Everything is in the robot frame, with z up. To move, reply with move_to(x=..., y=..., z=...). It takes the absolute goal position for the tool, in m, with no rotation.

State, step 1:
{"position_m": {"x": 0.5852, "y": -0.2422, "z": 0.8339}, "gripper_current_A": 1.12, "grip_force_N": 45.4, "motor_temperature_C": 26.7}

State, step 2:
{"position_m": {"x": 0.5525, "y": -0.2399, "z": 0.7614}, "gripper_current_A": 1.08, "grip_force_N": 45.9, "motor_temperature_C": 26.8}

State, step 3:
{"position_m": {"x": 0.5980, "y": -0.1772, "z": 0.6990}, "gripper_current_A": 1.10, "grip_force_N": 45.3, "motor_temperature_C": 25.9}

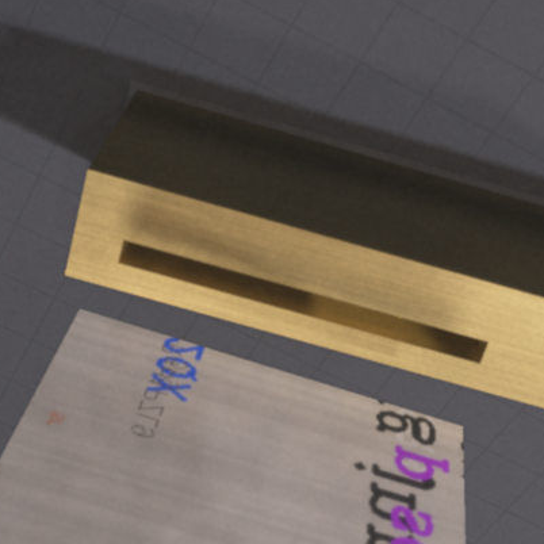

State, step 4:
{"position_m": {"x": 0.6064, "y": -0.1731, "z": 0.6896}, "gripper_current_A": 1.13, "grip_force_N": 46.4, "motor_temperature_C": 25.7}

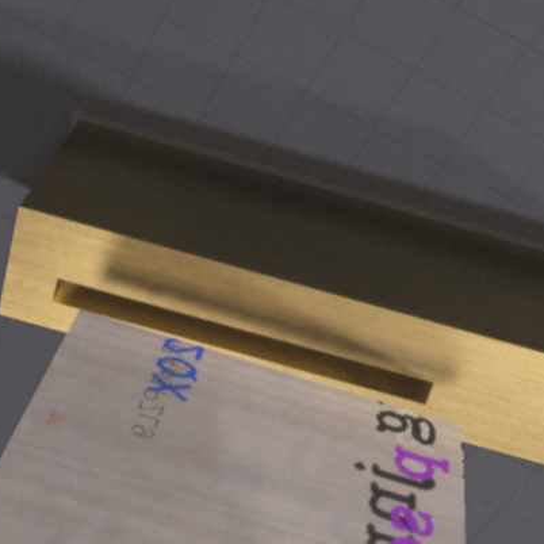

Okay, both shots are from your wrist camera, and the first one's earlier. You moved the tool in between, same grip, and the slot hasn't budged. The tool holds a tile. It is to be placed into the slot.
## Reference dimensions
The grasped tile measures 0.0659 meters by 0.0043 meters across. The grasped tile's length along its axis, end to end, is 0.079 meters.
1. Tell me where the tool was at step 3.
{"x": 0.5980, "y": -0.1772, "z": 0.6990}
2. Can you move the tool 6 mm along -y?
move_to(x=0.6064, y=-0.1791, z=0.6896)
